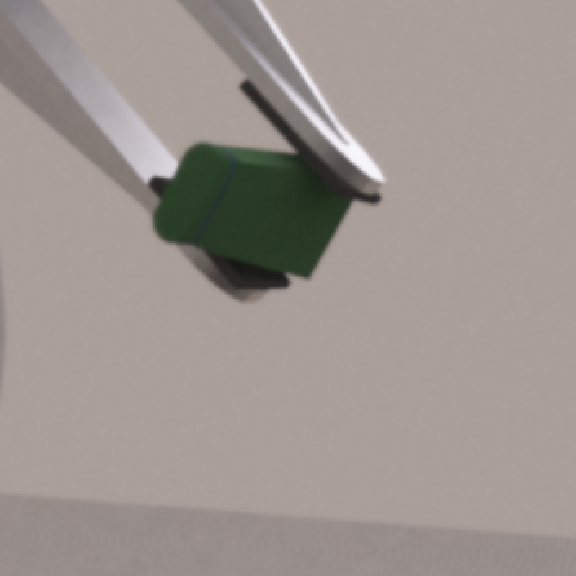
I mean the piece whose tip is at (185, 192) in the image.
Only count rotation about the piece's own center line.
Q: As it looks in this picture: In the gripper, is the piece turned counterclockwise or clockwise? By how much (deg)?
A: 18° counterclockwise
